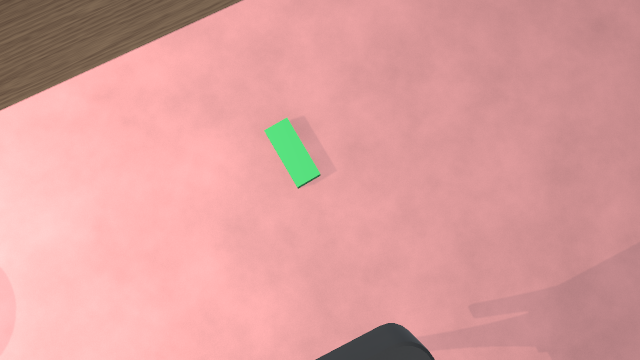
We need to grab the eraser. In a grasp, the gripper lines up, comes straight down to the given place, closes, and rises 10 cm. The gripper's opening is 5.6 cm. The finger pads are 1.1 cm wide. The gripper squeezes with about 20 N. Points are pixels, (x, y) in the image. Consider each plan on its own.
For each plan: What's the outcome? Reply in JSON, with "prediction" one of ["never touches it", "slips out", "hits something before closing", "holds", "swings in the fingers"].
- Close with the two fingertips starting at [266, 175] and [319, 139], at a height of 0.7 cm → {"prediction": "holds"}
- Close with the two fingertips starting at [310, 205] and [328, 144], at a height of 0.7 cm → {"prediction": "slips out"}
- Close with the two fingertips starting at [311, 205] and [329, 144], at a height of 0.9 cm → {"prediction": "slips out"}
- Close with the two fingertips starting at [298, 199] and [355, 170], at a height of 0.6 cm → {"prediction": "never touches it"}
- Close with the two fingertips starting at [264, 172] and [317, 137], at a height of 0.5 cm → {"prediction": "holds"}
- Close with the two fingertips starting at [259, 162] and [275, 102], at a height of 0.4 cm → {"prediction": "slips out"}
